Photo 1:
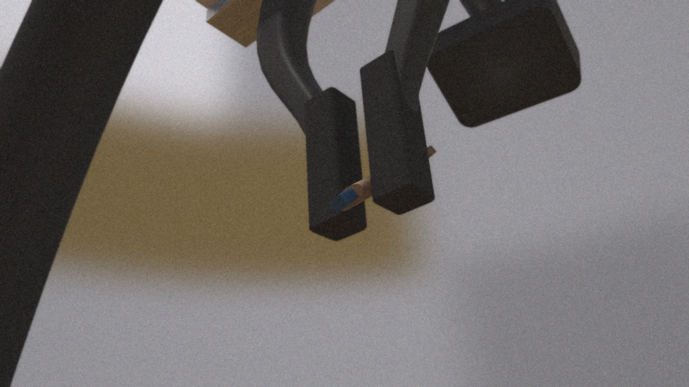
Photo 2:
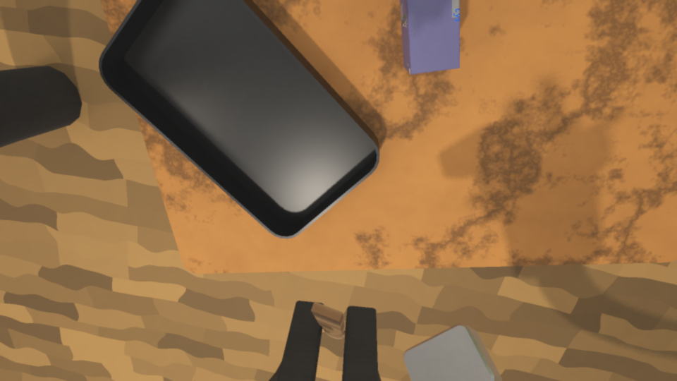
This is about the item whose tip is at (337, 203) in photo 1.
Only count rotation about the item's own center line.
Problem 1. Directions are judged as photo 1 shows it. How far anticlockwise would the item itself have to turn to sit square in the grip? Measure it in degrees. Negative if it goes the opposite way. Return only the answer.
-15

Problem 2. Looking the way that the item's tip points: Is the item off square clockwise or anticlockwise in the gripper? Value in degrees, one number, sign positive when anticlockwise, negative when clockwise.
-15

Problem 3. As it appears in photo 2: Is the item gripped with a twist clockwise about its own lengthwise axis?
Yes

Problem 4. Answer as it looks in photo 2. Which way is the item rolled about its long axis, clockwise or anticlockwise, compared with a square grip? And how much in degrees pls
15° clockwise

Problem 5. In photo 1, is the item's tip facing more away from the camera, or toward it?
Toward
